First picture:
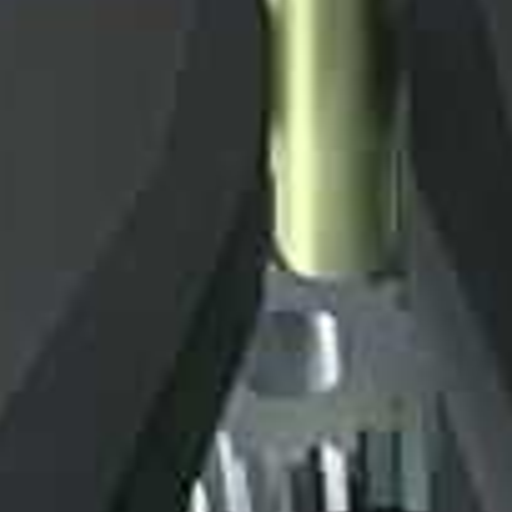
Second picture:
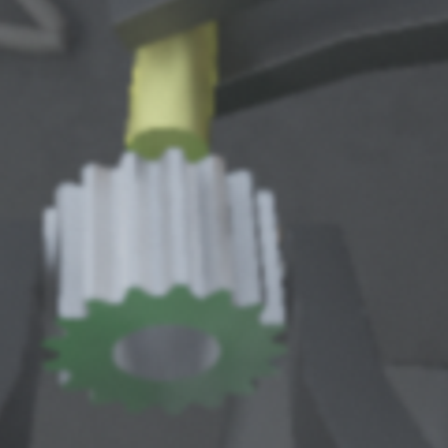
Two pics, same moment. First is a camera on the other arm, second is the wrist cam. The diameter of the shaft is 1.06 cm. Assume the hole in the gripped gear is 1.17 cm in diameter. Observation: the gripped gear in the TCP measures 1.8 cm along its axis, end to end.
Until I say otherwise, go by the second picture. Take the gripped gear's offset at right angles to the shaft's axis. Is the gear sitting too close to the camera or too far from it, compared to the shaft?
Too close

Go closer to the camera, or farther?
Farther.

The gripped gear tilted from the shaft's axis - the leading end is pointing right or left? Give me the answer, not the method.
Left

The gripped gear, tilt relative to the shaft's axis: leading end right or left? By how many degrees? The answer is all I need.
Left, 6°
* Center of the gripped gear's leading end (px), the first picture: (289, 353)
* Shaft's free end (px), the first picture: (336, 235)
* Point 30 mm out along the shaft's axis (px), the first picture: (336, 420)
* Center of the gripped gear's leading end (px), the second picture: (161, 224)
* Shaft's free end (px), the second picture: (167, 153)
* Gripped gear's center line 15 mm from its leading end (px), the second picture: (165, 330)
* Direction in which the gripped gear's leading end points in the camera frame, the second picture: [-0.01, -0.64, 0.77]
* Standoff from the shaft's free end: 15.3 mm
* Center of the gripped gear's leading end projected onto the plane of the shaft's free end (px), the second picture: (169, 128)
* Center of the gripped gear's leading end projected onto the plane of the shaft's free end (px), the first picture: (286, 253)
